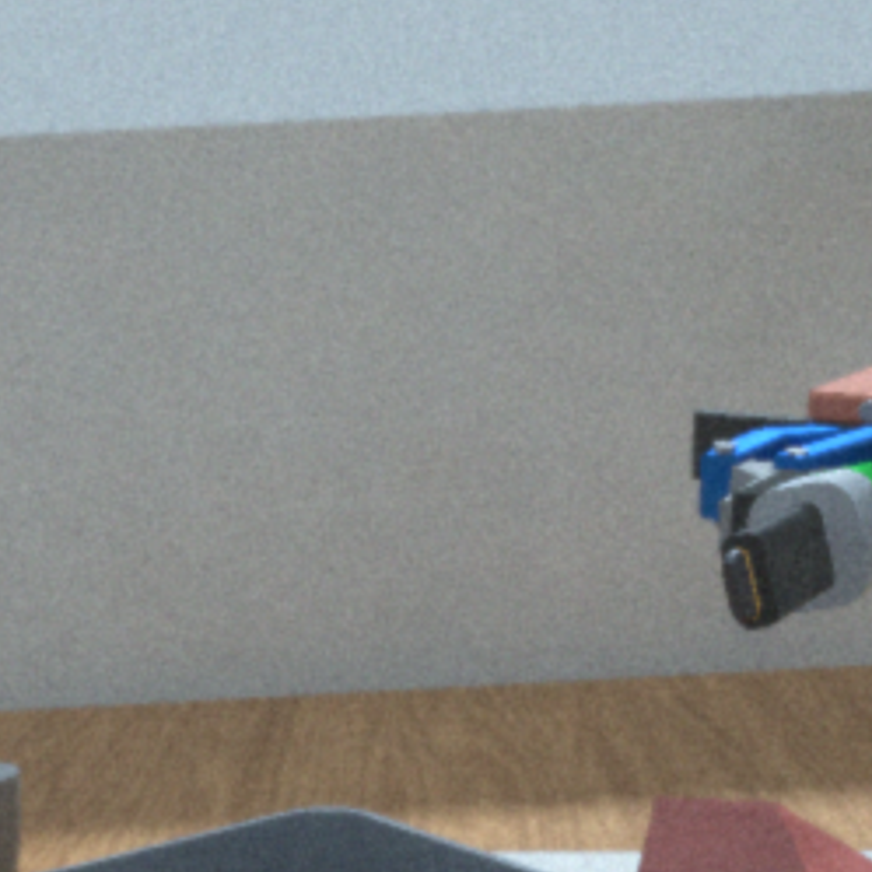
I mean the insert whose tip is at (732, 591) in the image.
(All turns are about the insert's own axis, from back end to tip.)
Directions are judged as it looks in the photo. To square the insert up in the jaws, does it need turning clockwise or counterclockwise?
Clockwise
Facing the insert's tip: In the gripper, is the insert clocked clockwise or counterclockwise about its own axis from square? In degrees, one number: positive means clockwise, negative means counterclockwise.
-16
